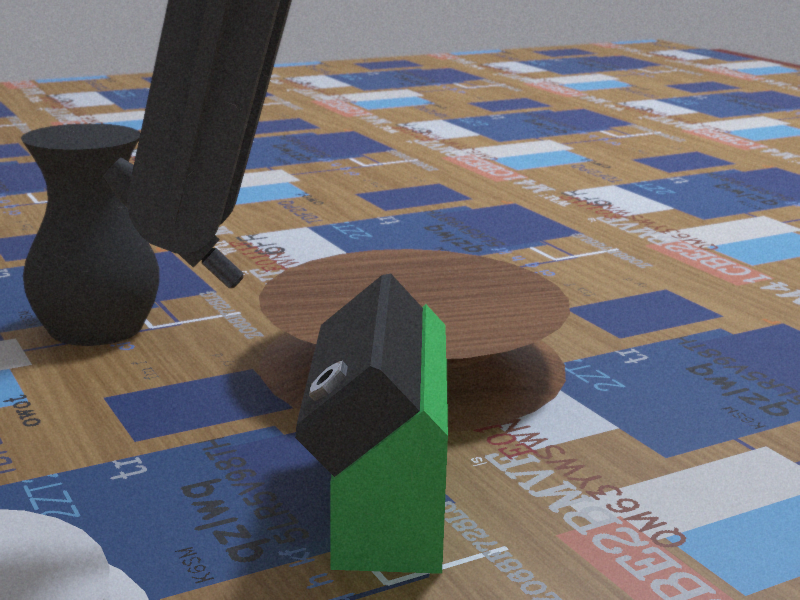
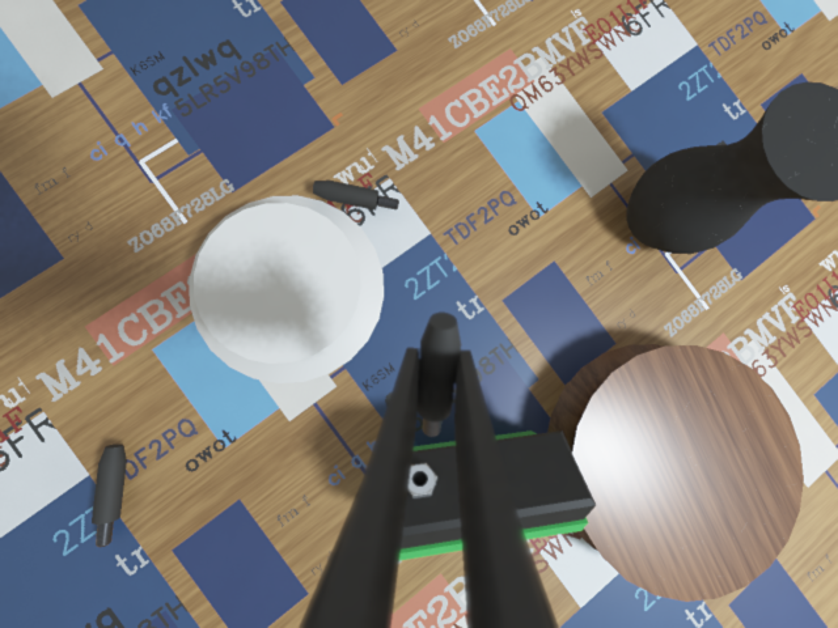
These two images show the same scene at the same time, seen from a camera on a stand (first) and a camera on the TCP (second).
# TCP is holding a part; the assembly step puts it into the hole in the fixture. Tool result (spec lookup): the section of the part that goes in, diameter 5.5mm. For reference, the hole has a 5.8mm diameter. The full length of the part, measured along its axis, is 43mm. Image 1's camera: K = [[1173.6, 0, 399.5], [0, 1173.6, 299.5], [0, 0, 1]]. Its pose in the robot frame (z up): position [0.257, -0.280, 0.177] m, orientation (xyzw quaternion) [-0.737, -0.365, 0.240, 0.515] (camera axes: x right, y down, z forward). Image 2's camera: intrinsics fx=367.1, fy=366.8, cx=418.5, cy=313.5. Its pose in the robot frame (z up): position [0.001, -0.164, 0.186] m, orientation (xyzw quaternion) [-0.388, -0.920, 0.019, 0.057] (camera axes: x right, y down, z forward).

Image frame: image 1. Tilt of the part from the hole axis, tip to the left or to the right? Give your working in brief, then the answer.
Tip at (238, 282)
30 mm back along its center line: (150, 201)
If it were straight, that would be at (155, 197)
The difference has a component of 7.0 px to the left
At about 4.01 px/mm, that's 7.0 / 4.01 = 1.7 mm
Its back end leans asin(1.7 / 30) = 3° that way, so its tip points to the right
So: Right

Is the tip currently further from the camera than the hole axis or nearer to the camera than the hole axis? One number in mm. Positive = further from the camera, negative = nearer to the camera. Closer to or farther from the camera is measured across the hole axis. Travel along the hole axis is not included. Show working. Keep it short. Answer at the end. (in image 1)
Image 1: tip at (238, 282), hole at (324, 377)
Image 2: tip at (431, 430), hole at (420, 478)
Let g be the gap along the axis, d the offset away from image 1's camera, and s the offset to the right in image 1
s ≈ 0.9 mm
In image 1 it looks 32.7 mm out along the axis: 0.97 g + 0.25 d = 32.7
In image 2 it looks 3.5 mm across the axis (right is positive): 0.88 d + 0.47 s = 3.5
Solving: g = 32.8 mm, d = 3.5 mm
So: +3.5

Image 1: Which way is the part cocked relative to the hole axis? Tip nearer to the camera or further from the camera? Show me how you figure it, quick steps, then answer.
If it were straight, the part would be seen about 82° from end-on
It's seen about 87° from end-on
Its back end leans 87 - 82 = 5° further from the camera, so its tip points nearer to the camera
So: Nearer
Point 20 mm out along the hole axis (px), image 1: (272, 322)
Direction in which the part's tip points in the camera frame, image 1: [0.72, 0.68, 0.17]
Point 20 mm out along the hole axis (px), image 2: (419, 452)
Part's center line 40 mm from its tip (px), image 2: (442, 329)
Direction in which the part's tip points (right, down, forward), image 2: [-0.04, 0.79, 0.61]
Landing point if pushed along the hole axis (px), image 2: (429, 476)
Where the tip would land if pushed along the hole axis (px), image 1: (325, 372)
